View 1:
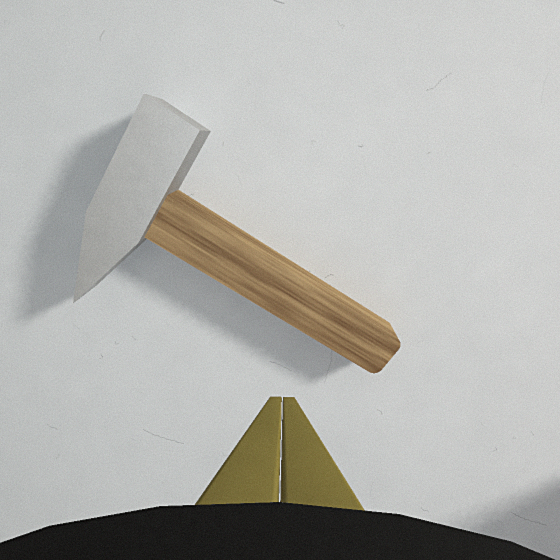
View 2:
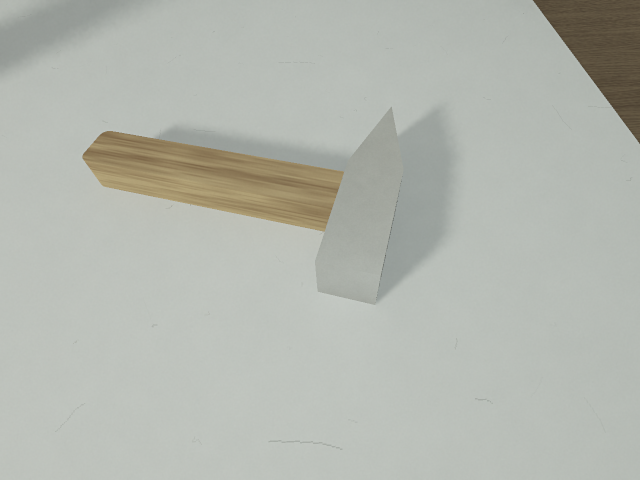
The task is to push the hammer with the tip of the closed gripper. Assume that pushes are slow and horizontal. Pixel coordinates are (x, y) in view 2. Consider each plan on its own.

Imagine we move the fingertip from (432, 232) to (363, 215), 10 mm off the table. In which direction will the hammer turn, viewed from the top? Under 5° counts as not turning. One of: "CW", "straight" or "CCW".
straight

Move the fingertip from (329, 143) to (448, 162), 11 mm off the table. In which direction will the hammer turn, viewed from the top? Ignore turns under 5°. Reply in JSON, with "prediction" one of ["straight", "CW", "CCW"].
{"prediction": "CW"}

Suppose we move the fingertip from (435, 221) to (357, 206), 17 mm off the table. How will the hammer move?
It slides along with almost no turn.

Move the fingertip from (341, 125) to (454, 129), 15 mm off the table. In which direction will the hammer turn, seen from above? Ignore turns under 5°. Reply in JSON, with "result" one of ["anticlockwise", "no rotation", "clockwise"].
{"result": "clockwise"}

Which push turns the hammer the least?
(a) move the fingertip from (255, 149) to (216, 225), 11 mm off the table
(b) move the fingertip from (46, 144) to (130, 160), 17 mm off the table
(b)

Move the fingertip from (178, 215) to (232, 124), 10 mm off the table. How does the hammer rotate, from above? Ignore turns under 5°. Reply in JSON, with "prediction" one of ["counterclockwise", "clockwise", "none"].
{"prediction": "clockwise"}

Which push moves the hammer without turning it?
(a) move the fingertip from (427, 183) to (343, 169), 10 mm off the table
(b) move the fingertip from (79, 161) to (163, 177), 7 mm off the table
(b)

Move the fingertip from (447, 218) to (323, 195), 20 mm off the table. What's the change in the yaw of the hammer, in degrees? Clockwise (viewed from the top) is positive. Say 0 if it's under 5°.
0
